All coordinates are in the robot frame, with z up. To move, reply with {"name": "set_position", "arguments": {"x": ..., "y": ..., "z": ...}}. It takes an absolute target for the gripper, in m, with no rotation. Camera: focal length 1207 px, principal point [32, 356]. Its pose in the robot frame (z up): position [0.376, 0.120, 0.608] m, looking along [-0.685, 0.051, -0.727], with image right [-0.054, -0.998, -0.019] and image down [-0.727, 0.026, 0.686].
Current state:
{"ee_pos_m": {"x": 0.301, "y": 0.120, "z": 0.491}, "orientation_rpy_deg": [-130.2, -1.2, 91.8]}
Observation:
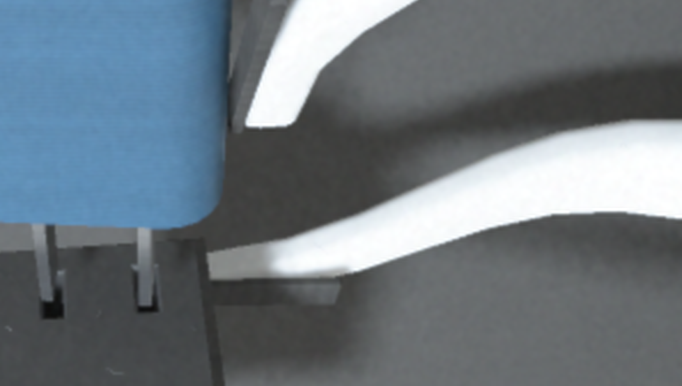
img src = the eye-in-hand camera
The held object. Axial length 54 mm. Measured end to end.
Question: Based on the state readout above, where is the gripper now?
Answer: {"x": 0.301, "y": 0.120, "z": 0.491}
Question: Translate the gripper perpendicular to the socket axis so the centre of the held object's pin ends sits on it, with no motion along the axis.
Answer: {"name": "set_position", "arguments": {"x": 0.302, "y": 0.120, "z": 0.488}}
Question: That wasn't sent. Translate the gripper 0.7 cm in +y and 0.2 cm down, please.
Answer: {"name": "set_position", "arguments": {"x": 0.301, "y": 0.127, "z": 0.489}}
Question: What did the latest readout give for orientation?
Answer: [-130.2, -1.2, 91.8]
